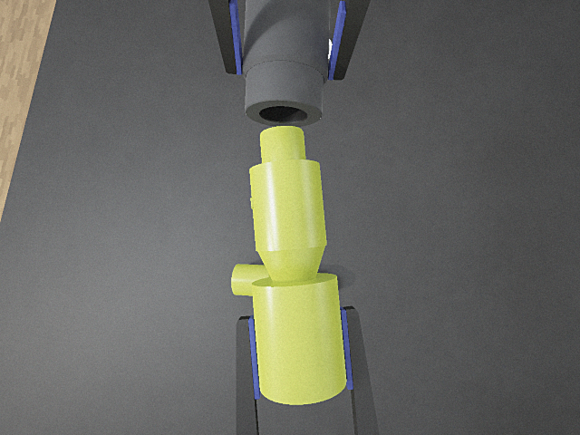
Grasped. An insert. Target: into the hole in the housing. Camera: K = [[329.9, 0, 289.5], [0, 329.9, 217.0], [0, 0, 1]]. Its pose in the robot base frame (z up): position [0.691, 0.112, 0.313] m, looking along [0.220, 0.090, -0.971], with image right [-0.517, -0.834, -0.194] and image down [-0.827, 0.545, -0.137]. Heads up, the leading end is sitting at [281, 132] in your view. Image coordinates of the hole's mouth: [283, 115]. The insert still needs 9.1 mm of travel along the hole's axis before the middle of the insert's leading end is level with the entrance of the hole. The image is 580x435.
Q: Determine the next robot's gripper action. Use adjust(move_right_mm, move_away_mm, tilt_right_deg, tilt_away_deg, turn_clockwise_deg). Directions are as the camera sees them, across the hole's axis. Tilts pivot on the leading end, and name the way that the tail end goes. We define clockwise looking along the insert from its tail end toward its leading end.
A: adjust(0.4, 8.5, -7, 0, 0)
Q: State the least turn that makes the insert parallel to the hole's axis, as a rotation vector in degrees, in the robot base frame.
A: [1, 1, -7]
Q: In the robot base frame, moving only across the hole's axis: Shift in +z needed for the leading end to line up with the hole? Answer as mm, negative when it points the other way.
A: -8.3
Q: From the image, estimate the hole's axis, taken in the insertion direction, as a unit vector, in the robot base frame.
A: [0.81, -0.57, 0.08]
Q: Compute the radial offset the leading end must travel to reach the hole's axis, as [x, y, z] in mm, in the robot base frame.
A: [1.5, 0.9, -8.3]
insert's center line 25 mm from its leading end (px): [287, 205]
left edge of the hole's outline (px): [260, 114]
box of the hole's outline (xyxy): [260, 106, 306, 123]
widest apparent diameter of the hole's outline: 46 px
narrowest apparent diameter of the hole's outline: 16 px
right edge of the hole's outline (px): [306, 116]
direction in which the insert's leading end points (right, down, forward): [-0.09, -1.00, 0.05]
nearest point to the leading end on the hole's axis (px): [282, 139]
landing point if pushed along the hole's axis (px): [282, 106]
